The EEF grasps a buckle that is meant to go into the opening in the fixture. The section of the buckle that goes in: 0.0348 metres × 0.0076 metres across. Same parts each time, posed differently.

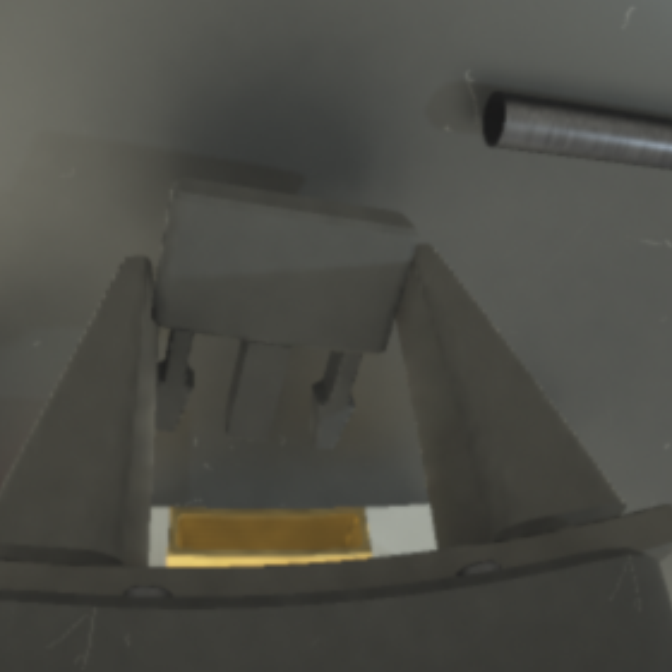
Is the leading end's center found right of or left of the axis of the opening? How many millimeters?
left, 8 mm
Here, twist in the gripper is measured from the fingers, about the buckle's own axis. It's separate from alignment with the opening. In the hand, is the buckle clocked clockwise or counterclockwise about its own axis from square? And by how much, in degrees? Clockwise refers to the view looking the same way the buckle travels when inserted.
counterclockwise, 3°
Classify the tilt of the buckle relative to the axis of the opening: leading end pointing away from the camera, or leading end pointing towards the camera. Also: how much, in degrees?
towards, 17°
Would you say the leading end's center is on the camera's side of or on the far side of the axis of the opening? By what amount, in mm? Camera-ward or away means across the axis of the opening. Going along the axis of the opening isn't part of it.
far side, 7 mm
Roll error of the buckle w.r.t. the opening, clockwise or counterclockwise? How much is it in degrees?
counterclockwise, 1°

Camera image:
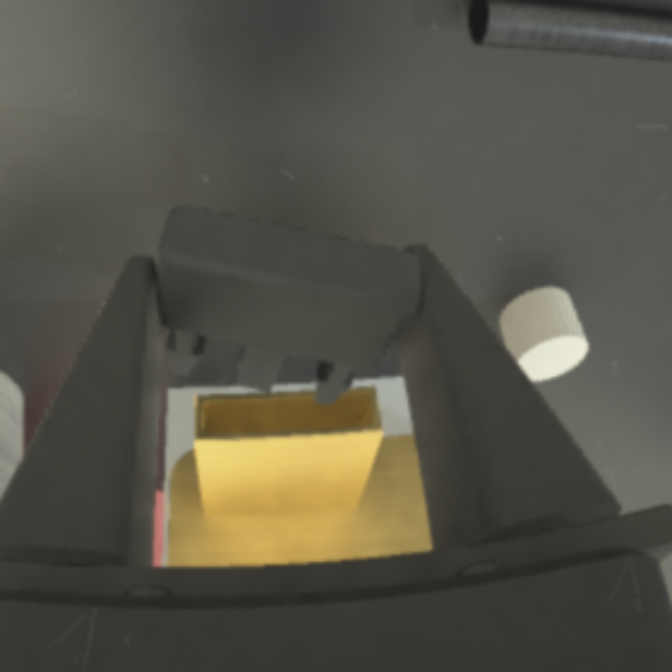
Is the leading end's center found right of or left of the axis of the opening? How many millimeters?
left, 7 mm
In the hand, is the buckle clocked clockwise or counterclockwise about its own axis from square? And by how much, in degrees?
clockwise, 12°
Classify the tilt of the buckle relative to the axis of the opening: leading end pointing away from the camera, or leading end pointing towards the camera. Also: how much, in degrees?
away, 7°
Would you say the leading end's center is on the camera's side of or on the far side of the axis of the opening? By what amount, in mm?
far side, 1 mm
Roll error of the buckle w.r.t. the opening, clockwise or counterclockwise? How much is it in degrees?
clockwise, 12°

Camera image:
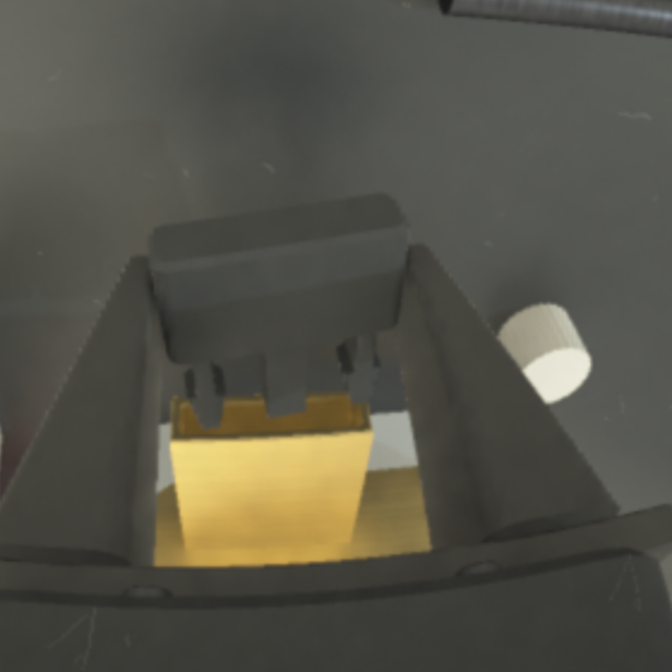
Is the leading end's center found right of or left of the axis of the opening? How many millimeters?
right, 2 mm
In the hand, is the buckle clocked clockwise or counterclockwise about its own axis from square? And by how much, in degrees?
counterclockwise, 7°
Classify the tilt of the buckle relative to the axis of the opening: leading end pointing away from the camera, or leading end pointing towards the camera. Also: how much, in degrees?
away, 2°
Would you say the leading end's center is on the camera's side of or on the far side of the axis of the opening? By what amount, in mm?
camera's side, 1 mm
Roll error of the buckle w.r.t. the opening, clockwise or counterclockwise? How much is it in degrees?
counterclockwise, 7°

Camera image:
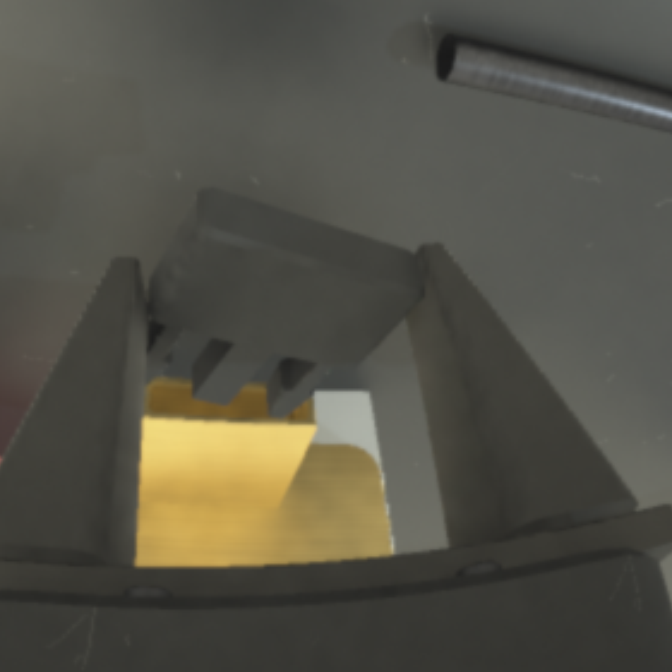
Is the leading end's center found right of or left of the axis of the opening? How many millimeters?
left, 5 mm
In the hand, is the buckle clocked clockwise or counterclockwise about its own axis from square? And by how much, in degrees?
0°
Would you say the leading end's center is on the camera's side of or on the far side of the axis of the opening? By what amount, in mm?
camera's side, 12 mm
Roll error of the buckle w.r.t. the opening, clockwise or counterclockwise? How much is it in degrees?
0°

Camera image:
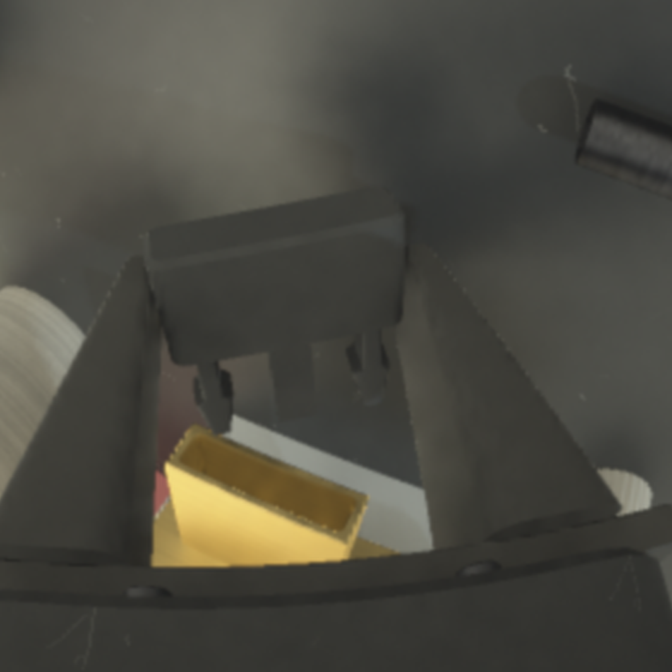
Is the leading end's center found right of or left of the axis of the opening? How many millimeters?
right, 4 mm
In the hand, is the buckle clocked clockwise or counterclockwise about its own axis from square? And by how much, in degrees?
counterclockwise, 6°
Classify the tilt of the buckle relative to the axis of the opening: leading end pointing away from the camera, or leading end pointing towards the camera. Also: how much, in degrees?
towards, 8°
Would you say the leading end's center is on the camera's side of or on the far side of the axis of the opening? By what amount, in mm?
far side, 10 mm
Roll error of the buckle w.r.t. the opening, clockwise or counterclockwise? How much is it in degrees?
counterclockwise, 35°

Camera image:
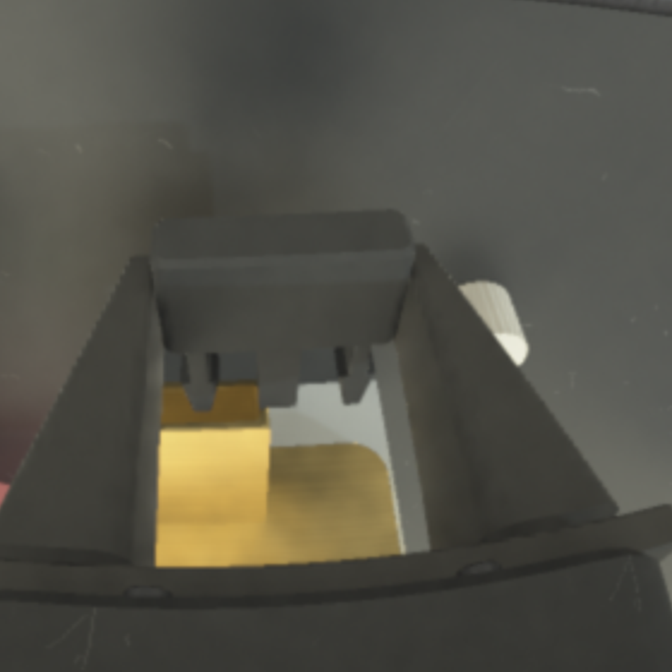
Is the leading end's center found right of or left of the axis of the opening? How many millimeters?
right, 21 mm
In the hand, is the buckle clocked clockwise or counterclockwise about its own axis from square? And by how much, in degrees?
0°
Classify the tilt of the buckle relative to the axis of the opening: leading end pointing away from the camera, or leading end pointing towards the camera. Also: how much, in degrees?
0°
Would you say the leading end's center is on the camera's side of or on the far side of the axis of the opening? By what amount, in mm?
far side, 1 mm
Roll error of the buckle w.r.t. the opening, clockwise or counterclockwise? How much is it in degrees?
0°
